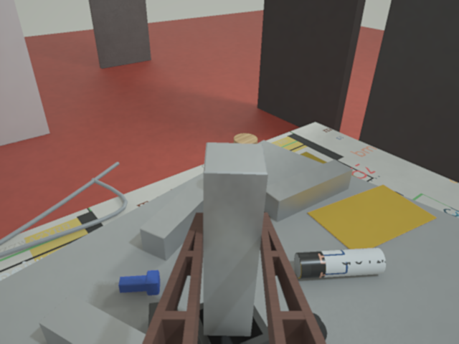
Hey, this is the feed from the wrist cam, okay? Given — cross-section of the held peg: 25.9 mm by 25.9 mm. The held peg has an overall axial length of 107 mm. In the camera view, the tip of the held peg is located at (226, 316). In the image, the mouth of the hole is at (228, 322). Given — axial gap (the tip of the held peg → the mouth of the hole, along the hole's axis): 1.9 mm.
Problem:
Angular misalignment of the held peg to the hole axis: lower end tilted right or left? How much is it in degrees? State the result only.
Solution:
left, 1°
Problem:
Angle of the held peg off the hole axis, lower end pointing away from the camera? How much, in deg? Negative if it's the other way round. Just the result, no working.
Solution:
0
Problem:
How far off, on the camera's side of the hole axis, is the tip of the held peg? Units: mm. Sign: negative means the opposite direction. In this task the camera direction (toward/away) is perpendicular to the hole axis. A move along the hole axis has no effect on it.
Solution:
-2.7
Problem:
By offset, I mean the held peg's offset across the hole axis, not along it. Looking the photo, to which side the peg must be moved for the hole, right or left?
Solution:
Right
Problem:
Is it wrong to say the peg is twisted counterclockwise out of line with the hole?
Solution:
Yes
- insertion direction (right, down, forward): [-0.02, 0.84, 0.53]
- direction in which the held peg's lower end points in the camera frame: [-0.03, 0.85, 0.53]
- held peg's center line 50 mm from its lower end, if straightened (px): (228, 253)
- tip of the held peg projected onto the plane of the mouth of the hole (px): (226, 318)
